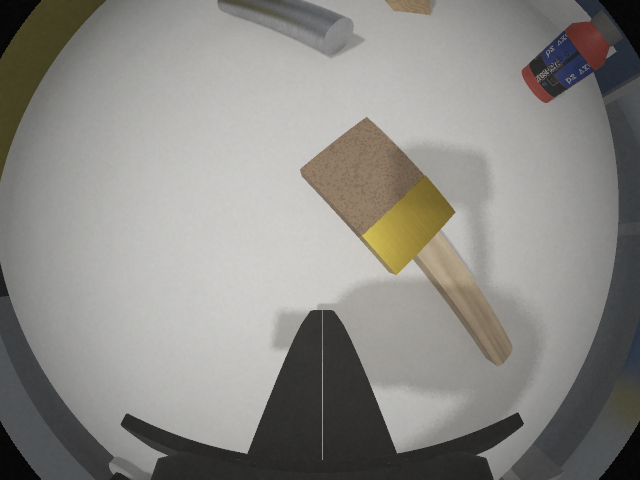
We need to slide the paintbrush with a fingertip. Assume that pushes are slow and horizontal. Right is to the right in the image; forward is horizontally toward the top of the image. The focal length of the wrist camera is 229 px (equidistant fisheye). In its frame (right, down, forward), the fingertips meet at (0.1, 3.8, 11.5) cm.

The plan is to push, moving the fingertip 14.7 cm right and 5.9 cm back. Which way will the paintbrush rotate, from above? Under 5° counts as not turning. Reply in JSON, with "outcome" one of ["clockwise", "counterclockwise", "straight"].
{"outcome": "straight"}
